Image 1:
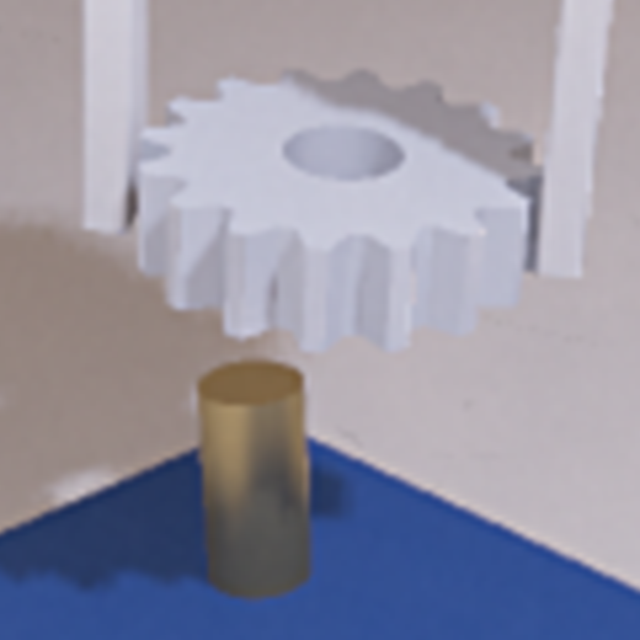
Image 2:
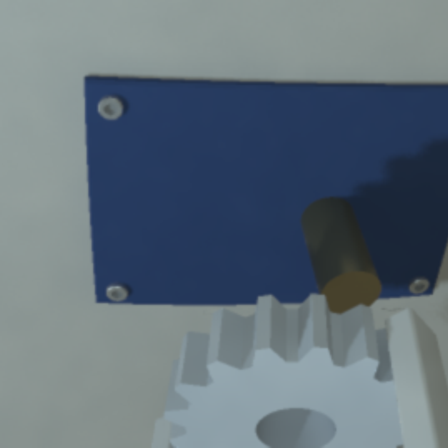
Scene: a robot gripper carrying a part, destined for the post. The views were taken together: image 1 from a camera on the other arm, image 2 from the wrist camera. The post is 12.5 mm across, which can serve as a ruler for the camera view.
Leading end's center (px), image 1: (337, 248)
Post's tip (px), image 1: (251, 382)
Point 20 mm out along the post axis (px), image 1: (243, 223)
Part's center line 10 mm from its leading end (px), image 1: (342, 168)
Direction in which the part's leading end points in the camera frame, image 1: [-0.10, 0.90, 0.42]
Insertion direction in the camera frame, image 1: [0.00, 0.95, 0.32]
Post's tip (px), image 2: (351, 293)
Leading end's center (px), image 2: (295, 379)
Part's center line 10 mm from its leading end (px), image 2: (295, 422)
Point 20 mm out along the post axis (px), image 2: (374, 367)
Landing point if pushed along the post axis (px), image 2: (279, 301)
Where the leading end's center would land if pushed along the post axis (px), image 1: (343, 415)
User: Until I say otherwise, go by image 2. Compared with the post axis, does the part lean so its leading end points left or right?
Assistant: Right
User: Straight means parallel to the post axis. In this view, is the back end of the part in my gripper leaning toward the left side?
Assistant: Yes
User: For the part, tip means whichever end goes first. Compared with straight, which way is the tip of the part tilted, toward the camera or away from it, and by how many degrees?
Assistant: Away from the camera, 4°
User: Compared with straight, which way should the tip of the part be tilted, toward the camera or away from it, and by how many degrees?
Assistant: Toward the camera, 4°
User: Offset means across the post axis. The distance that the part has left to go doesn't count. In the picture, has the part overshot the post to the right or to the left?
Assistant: It has overshot to the left.
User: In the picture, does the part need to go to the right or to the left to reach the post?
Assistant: It needs to go to the right.
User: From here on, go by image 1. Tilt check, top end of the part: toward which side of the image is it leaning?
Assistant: Right
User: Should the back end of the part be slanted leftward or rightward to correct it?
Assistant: It should be slanted leftward.
